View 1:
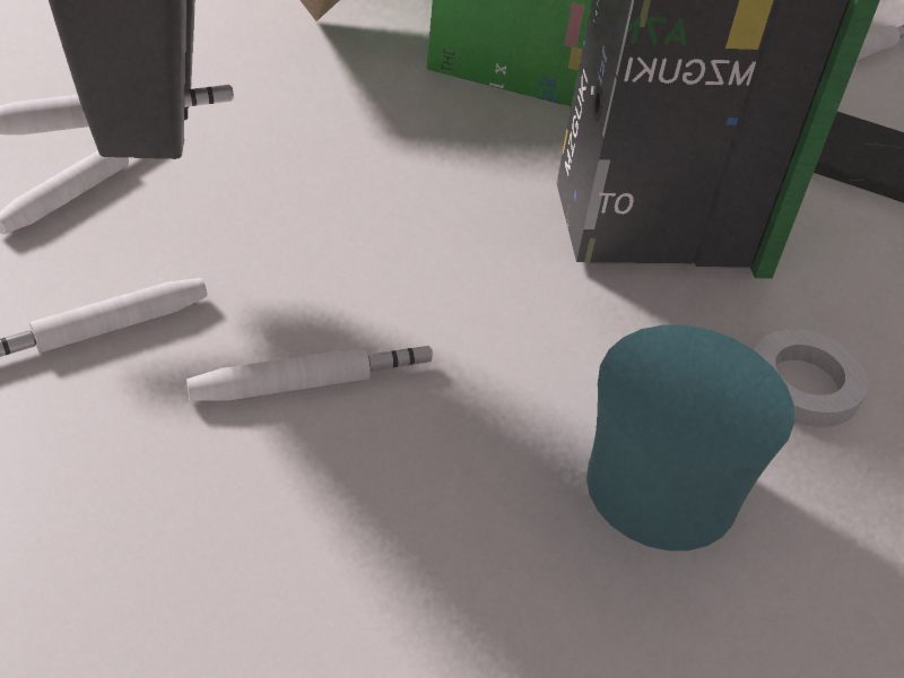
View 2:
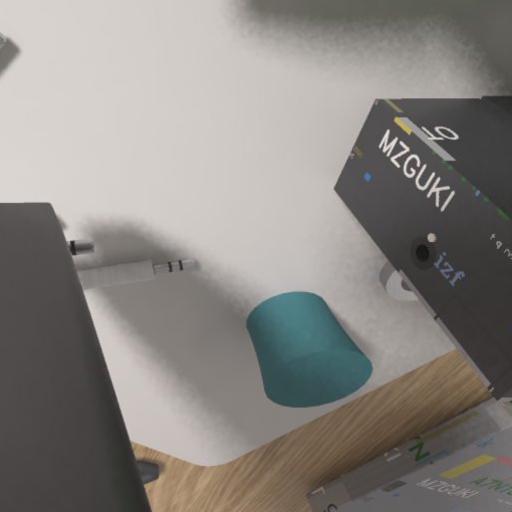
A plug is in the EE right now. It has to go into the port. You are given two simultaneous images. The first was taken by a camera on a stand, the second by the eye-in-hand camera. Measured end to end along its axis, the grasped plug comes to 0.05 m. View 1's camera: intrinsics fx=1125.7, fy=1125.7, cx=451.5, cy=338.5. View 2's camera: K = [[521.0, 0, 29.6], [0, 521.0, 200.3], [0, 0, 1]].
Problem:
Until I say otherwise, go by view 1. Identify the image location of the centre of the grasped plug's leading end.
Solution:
x=232, y=92

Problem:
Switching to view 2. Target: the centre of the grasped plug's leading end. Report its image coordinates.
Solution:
x=93, y=245

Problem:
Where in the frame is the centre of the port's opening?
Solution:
x=422, y=253

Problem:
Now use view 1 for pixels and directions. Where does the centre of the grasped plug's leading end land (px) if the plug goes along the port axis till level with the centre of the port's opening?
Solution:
x=595, y=103

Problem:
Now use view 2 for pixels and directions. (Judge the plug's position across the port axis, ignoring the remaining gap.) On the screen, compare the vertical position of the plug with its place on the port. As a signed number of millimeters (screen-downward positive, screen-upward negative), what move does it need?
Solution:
+2 mm

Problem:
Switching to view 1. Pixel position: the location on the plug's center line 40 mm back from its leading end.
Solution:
x=32, y=116

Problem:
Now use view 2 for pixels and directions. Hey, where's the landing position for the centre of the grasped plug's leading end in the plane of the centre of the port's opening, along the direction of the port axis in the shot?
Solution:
x=423, y=243

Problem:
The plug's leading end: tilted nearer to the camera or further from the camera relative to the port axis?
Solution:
Nearer

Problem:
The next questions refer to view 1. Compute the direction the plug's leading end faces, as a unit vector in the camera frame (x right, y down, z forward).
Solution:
[0.96, -0.17, 0.23]

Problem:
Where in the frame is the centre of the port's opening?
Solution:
x=597, y=102

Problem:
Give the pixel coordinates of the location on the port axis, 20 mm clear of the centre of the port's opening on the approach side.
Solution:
x=506, y=100

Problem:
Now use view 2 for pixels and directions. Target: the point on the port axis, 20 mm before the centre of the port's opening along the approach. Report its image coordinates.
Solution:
x=338, y=253

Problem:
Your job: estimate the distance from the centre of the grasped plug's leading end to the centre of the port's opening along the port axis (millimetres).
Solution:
77 mm

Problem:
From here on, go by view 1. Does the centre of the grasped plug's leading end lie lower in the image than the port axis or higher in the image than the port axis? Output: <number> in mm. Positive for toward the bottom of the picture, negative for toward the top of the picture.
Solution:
0
